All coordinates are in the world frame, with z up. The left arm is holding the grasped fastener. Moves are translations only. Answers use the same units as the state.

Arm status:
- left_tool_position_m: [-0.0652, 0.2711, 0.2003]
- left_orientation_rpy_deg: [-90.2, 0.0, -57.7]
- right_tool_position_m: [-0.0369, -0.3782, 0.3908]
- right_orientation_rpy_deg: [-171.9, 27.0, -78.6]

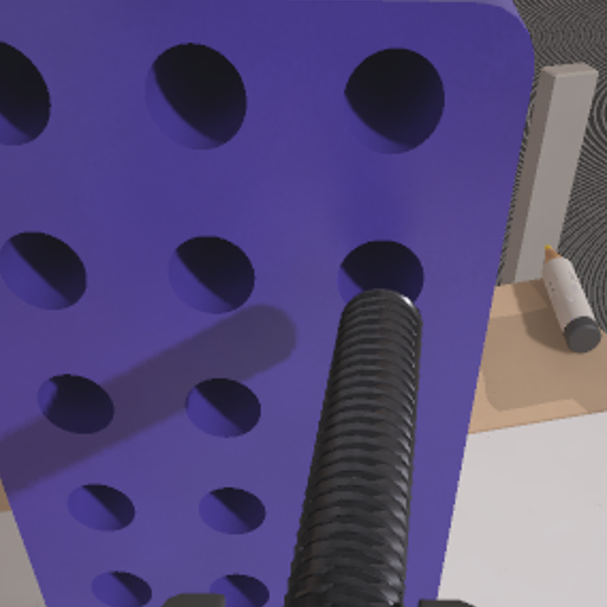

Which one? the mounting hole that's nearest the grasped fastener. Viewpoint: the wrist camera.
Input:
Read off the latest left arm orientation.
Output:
[-90.2, 0.0, -57.7]

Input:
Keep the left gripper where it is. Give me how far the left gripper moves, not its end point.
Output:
[0.0000, 0.0000, 0.0000]
